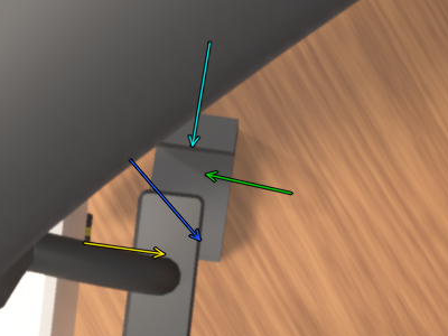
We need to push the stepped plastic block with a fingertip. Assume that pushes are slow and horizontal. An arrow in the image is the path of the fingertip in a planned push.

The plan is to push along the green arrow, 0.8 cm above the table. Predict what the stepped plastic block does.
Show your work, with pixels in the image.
The push goes from [291, 193] to [207, 174].
In the image, it goes mostly left.
The center of mass is at [192, 171].
The push's line passes through the center of mass.
Pushing left, through the center of mass, slides it with almost no turn.
Answer: It slides along with almost no turn.
